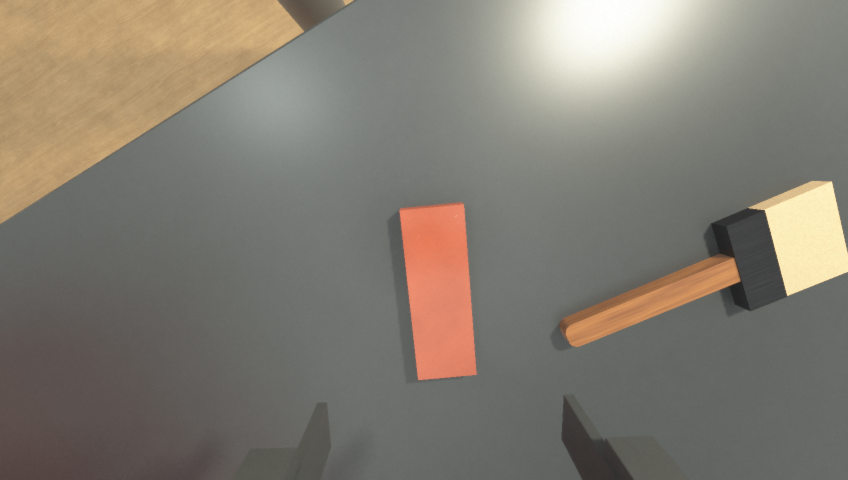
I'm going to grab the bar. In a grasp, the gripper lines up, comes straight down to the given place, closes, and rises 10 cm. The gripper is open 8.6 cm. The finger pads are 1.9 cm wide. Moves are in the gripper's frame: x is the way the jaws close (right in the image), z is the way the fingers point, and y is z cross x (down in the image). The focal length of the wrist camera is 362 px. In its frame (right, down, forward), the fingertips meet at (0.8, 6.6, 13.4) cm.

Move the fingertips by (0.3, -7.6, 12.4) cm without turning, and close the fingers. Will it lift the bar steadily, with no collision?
No

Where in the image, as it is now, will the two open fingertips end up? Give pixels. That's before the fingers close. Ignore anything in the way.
(370, 192) and (499, 188)
